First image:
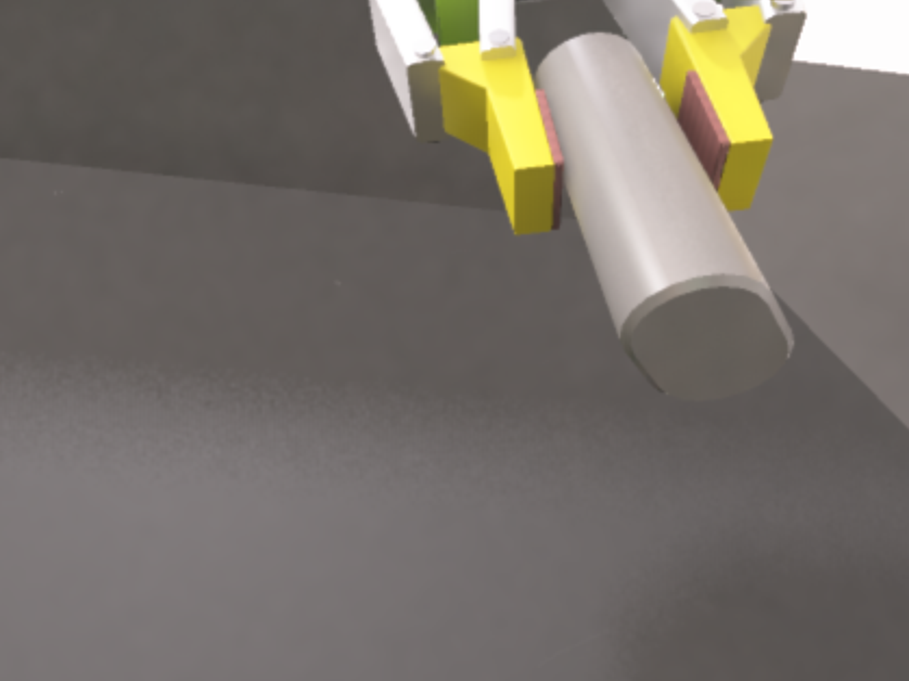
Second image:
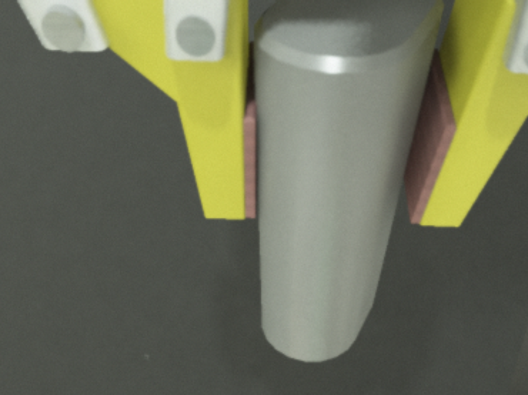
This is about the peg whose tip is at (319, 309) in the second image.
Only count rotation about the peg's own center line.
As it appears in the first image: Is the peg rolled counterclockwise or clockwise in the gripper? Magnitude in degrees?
counterclockwise, 25.5 degrees

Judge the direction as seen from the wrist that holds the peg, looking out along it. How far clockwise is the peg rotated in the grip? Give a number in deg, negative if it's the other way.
25.5

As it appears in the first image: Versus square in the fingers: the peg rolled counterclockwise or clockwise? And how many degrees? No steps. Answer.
counterclockwise, 25.5 degrees

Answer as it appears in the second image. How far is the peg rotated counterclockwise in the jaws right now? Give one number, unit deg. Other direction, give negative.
-25.5
